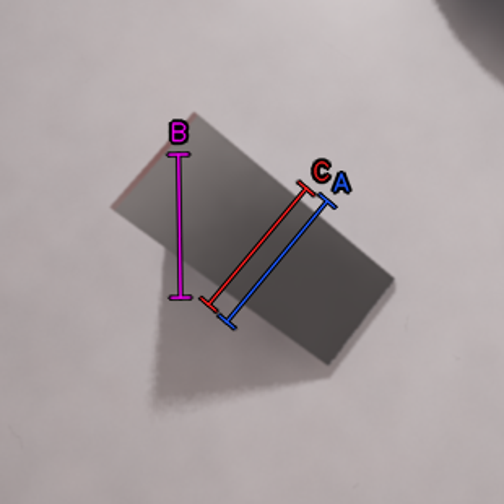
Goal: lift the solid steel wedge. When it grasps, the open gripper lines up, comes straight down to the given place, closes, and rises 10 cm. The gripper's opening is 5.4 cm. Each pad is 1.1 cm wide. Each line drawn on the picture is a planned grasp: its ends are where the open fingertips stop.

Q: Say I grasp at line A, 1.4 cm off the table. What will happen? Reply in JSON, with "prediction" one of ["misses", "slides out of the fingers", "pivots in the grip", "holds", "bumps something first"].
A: {"prediction": "holds"}
